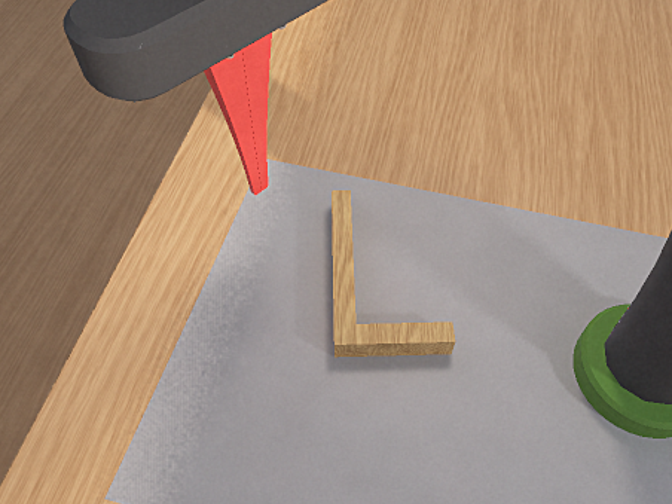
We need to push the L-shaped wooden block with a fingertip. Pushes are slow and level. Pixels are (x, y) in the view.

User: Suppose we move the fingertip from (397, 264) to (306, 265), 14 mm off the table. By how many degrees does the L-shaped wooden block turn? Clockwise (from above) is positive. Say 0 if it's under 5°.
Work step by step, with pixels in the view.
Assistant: In the view, it goes mostly left.
The center of mass is at (362, 290).
The push's line passes above the center of mass.
Pushing left, above the center of mass, turns it counterclockwise.
Answer: -23
